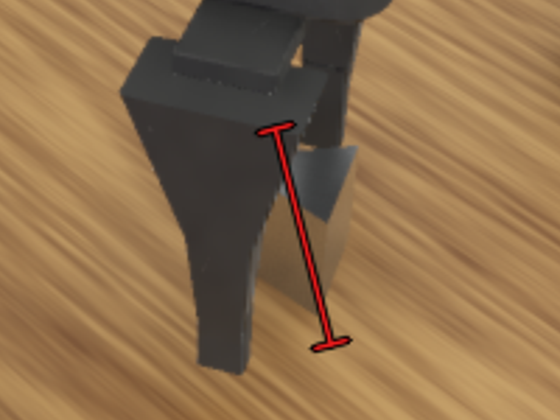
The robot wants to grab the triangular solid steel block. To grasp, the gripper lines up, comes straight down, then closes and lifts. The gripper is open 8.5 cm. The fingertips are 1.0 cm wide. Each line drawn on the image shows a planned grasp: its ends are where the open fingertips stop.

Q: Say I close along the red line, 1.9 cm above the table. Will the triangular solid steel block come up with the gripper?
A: Yes.
